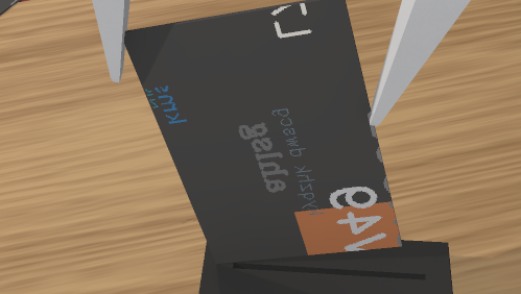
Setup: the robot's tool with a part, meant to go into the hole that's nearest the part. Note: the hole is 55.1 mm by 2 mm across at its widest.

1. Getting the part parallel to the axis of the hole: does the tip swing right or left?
Left

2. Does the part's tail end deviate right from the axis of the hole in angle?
No

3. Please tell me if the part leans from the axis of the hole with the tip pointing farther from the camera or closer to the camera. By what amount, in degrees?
0 deg

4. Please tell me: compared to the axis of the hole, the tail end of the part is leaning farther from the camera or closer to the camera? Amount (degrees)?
0 deg
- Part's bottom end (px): [306, 254]
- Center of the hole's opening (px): [328, 271]
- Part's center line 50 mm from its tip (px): [265, 127]
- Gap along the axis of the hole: 6.3 mm
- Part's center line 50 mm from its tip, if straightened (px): [310, 125]
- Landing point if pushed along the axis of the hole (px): [306, 268]
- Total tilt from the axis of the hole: 13 deg
